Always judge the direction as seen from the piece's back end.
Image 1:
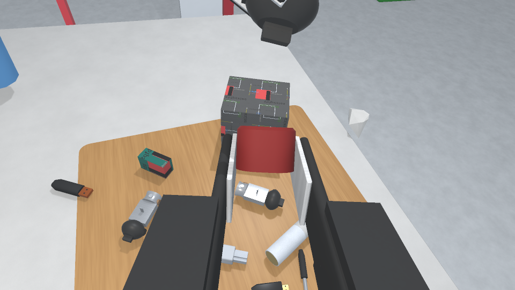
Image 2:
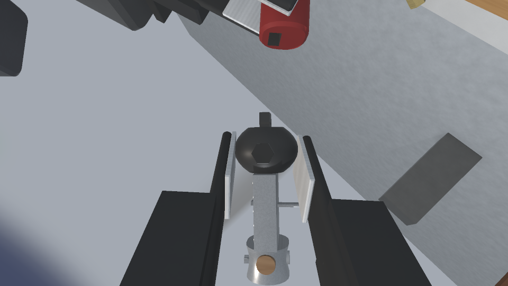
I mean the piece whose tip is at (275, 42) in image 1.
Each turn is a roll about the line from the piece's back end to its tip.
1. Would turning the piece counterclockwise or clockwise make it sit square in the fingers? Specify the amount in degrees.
Clockwise, 8 deg
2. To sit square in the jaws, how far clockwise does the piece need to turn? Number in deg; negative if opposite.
8
